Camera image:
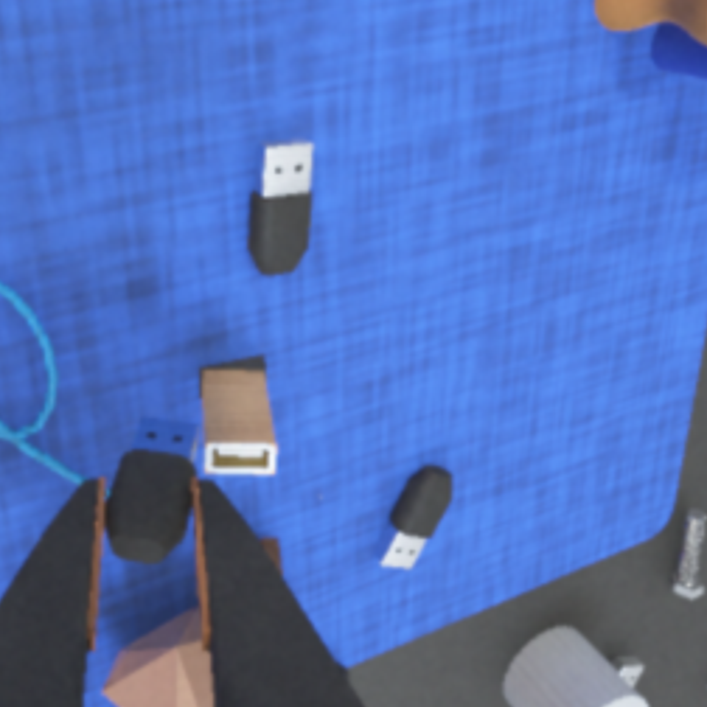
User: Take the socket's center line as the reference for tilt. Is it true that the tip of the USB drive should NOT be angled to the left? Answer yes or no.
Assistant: no
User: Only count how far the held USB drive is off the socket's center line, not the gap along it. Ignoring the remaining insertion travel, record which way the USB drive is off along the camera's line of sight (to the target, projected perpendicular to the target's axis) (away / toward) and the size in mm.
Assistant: Toward, 12.7 mm
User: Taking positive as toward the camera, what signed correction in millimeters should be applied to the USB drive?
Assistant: -12.7 mm
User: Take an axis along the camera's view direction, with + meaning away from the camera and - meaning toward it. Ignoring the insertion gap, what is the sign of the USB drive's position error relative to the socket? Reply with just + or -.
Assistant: -
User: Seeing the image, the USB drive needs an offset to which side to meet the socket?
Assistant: The right
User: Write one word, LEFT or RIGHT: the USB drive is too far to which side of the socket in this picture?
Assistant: LEFT
